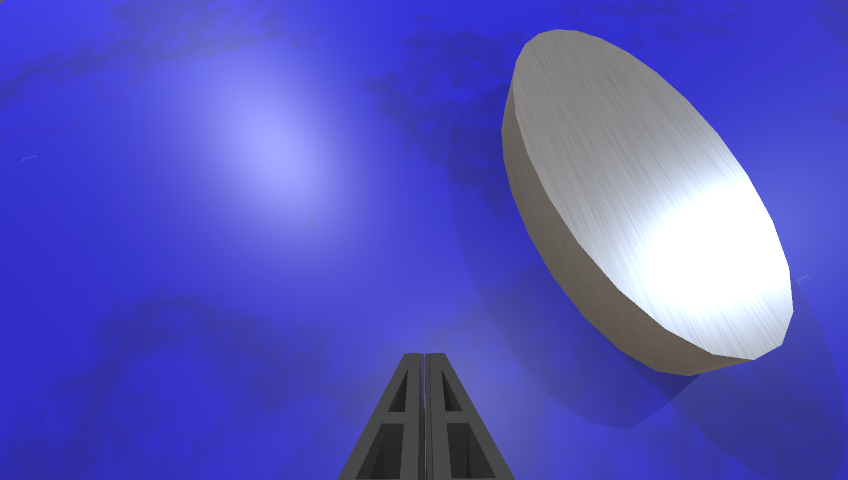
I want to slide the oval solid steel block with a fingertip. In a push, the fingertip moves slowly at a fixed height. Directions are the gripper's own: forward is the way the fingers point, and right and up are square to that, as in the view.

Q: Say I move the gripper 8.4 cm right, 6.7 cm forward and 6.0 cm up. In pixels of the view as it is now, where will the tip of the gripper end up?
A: (613, 159)

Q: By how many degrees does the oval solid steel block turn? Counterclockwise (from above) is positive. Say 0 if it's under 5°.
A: 0
